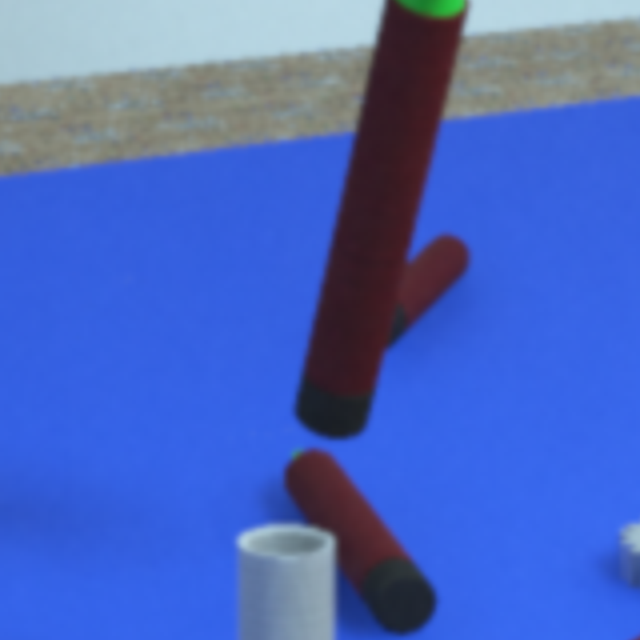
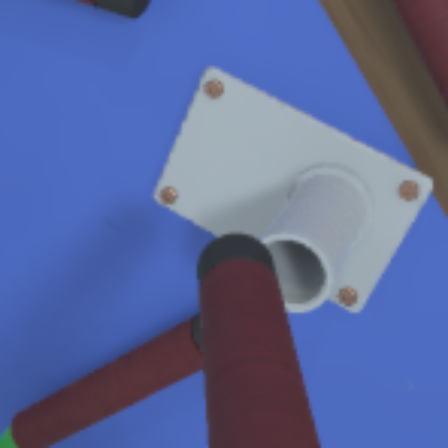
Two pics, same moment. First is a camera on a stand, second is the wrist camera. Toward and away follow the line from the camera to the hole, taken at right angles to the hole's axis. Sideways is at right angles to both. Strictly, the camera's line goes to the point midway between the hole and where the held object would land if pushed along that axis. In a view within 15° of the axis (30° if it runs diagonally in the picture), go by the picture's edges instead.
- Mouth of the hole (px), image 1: [286, 541]
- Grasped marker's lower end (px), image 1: [330, 418]
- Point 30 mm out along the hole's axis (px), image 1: [287, 413]
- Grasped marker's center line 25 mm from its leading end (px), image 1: [350, 330]
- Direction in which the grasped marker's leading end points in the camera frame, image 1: [-0.22, 0.71, 0.67]
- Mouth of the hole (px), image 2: [289, 273]
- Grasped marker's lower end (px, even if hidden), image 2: [235, 265]
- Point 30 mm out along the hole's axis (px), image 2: [252, 333]
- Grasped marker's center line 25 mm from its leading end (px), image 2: [244, 325]
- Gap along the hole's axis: 26 mm
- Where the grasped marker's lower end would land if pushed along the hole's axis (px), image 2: [268, 221]
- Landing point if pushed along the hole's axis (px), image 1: [328, 526]
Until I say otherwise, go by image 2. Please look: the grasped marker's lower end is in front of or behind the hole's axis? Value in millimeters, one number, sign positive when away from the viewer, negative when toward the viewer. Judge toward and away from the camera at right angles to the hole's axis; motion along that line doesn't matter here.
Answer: -9
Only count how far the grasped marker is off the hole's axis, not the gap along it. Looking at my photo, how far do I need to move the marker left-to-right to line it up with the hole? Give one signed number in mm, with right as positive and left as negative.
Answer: +12 mm
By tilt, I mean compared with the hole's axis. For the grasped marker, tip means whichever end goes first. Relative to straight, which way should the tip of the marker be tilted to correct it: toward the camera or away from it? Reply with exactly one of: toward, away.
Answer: toward
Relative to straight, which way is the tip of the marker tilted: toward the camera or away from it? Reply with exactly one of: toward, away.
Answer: away
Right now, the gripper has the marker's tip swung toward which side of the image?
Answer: Left
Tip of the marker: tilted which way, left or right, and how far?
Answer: 20.3° to the left
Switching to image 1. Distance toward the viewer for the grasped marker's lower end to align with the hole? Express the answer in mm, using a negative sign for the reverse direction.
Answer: 11
